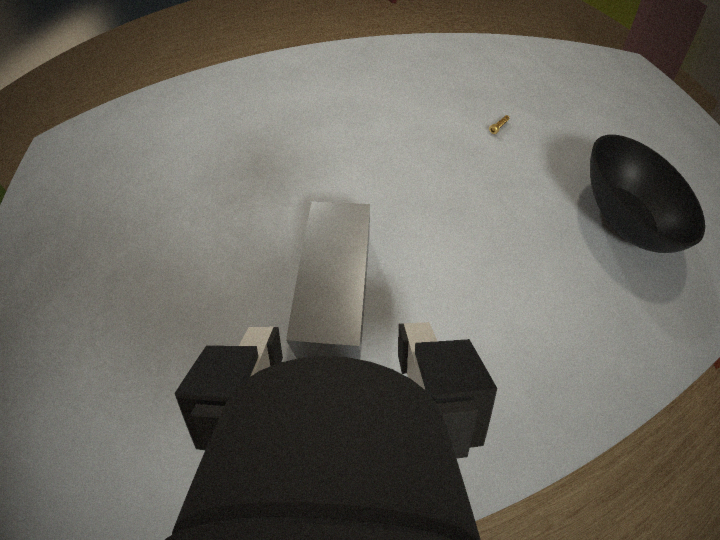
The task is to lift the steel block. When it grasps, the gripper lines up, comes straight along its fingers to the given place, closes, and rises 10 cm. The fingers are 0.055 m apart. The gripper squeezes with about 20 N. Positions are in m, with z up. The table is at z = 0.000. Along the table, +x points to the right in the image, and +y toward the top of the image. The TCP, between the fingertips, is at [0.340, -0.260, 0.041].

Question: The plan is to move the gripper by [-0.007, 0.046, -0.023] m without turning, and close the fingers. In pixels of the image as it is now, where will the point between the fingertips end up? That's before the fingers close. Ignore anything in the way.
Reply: [330, 280]

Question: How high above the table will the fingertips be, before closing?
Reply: 0.018 m

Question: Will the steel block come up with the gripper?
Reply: Yes

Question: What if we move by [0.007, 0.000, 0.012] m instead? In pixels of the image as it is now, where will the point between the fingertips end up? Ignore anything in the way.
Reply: [353, 331]

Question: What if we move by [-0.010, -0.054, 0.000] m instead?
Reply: [312, 458]

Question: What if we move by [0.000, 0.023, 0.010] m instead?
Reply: [338, 287]

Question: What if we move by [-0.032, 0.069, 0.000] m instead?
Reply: [287, 224]
